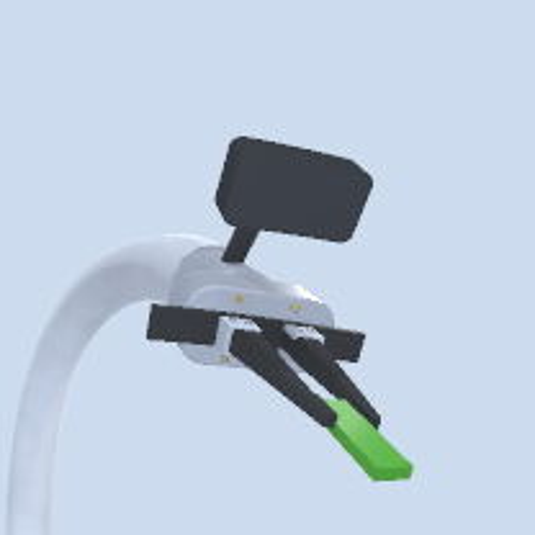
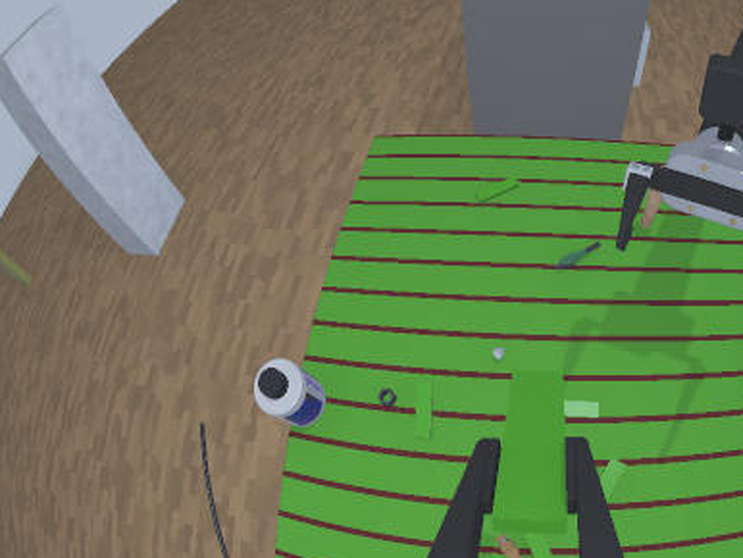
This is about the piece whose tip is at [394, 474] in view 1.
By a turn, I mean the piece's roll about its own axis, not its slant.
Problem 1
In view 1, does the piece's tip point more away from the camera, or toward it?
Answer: toward

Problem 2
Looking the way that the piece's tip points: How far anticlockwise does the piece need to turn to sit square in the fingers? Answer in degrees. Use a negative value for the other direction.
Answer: 4.7
